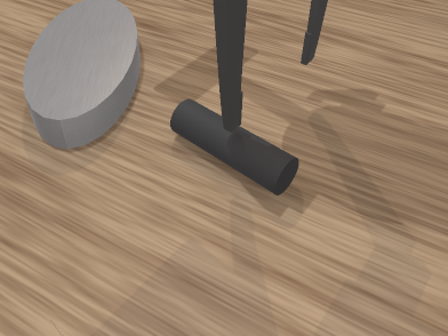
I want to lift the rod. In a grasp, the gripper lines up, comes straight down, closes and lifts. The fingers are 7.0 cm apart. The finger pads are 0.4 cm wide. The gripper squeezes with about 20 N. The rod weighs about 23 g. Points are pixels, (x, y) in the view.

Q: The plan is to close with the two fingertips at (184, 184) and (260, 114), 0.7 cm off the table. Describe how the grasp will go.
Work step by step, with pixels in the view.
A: Way in: clear.
The fingers overlap it by 1.4 cm from their tips.
Width at the pads: 2.0 cm
Once gripped, the pads press on it head-on.
Weight: about 23 g
Center of mass: (231, 144), 0.4 cm horizontally from the middle of where it's gripped
The pads can hold that.
Answer: It's held firmly, and lifts cleanly.
